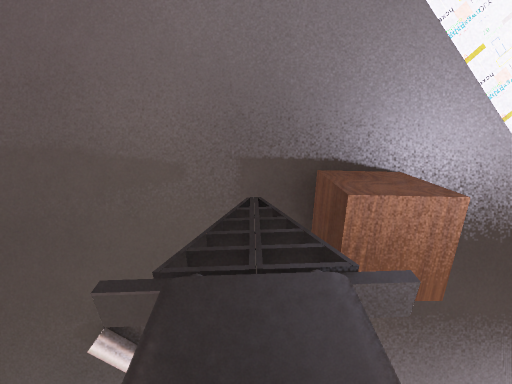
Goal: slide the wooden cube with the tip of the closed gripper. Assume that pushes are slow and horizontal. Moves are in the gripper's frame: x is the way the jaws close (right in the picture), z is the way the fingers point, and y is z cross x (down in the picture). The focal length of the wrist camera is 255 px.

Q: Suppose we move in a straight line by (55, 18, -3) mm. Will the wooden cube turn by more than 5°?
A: No.

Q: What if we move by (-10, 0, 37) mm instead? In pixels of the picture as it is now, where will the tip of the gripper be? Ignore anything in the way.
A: (237, 179)

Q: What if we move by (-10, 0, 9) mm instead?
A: (236, 198)

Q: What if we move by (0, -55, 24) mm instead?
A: (250, 92)

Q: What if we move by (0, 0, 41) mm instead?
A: (253, 176)
